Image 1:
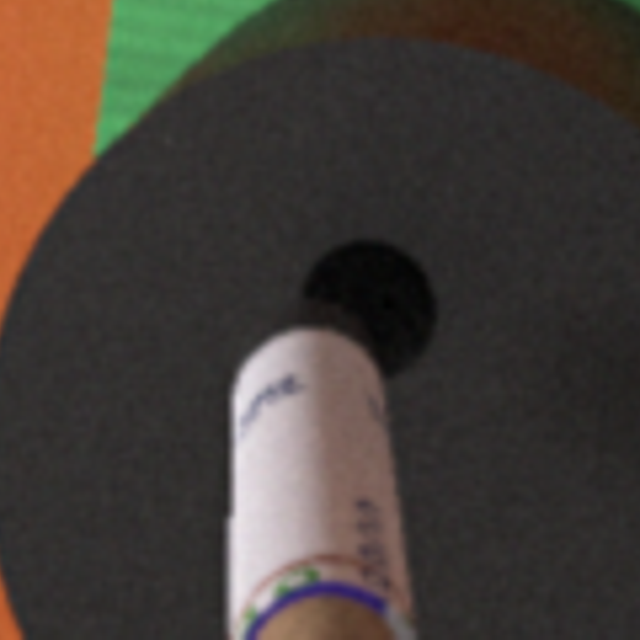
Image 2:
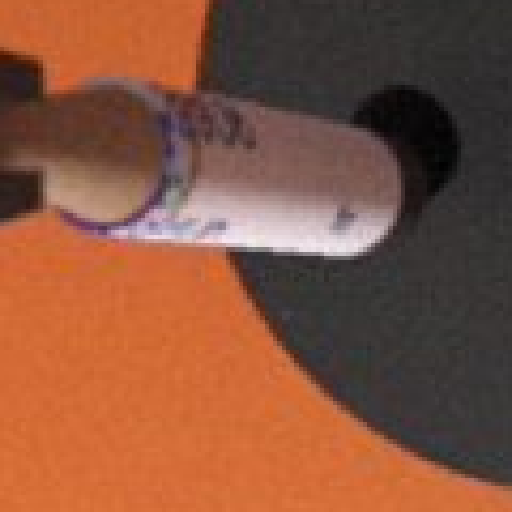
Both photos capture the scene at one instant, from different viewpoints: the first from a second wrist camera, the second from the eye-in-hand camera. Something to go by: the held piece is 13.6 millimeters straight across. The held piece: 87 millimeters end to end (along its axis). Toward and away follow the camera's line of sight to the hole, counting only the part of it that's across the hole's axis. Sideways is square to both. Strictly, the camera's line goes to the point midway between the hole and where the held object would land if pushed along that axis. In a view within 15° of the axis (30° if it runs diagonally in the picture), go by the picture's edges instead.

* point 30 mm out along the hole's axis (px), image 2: (290, 189)
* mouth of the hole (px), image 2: (402, 144)
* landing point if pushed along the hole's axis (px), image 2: (415, 175)
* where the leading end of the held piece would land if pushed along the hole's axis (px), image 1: (333, 323)
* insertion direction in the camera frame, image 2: [0.49, -0.16, 0.86]
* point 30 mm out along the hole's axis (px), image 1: (304, 426)
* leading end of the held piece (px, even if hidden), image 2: (372, 194)
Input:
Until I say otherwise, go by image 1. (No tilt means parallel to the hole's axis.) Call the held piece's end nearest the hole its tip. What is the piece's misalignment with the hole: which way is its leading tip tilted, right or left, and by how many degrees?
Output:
Left, 12 degrees
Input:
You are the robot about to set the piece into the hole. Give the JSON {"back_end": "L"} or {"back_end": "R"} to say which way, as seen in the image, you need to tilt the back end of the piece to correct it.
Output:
{"back_end": "L"}
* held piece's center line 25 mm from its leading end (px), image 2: (275, 179)
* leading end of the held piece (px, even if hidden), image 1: (306, 369)
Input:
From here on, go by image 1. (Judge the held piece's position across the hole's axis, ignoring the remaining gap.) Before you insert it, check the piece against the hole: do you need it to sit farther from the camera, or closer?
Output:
Closer
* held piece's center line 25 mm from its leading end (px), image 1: (313, 480)
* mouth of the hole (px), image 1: (368, 309)
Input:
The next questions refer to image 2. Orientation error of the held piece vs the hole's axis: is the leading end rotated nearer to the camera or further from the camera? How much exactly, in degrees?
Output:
6 degrees further
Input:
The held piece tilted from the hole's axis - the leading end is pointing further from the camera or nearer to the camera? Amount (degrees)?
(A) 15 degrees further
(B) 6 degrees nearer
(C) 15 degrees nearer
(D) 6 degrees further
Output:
D
